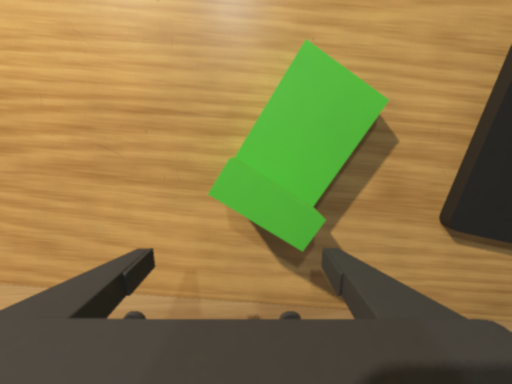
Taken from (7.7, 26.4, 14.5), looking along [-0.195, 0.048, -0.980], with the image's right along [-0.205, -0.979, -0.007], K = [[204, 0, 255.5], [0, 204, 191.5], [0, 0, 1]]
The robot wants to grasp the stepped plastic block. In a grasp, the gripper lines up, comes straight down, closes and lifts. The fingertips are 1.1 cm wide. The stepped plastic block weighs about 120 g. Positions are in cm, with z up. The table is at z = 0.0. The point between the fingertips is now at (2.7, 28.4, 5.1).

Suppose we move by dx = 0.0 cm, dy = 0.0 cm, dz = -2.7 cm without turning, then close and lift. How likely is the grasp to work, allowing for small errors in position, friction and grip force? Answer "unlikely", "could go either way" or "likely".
unlikely
